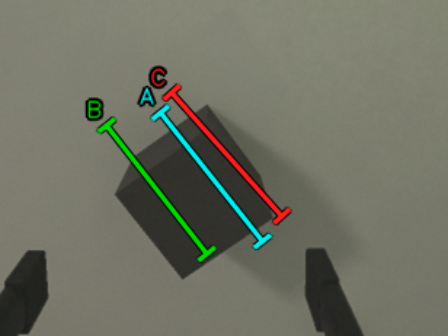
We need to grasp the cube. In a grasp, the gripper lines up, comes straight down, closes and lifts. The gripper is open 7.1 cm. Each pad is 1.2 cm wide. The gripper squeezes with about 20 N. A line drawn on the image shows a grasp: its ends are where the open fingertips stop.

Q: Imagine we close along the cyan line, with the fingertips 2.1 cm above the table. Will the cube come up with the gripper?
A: Yes.
